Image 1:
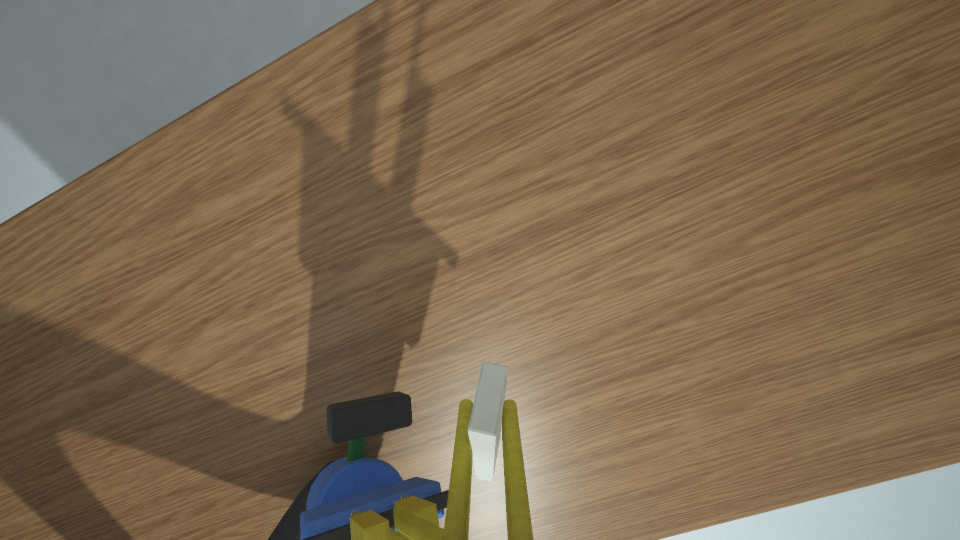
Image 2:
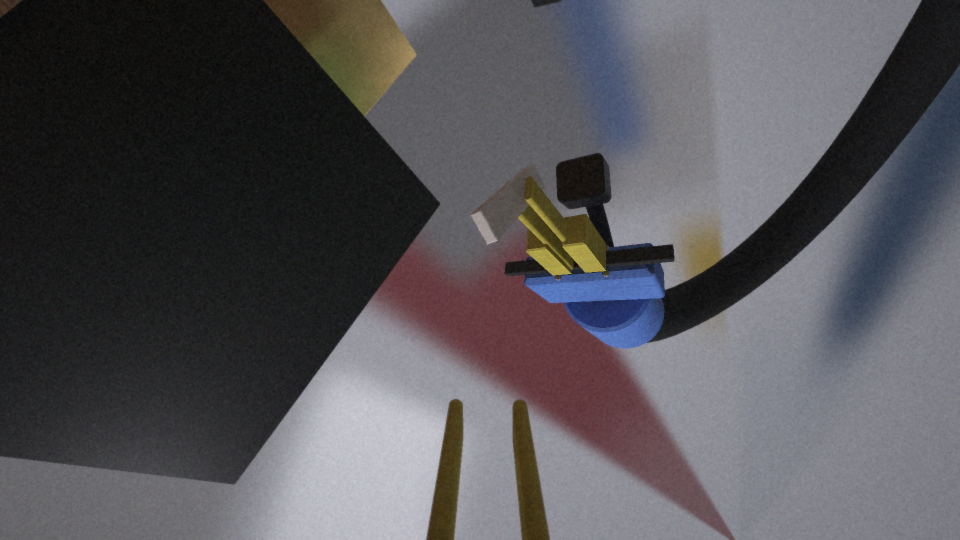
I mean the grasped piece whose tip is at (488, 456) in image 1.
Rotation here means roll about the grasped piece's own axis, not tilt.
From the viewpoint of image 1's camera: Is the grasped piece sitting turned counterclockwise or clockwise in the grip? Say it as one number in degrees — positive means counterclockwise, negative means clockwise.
-11.6

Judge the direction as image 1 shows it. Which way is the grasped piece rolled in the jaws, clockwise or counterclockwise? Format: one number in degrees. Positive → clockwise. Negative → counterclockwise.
11.6

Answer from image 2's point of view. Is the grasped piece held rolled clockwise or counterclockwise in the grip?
counterclockwise
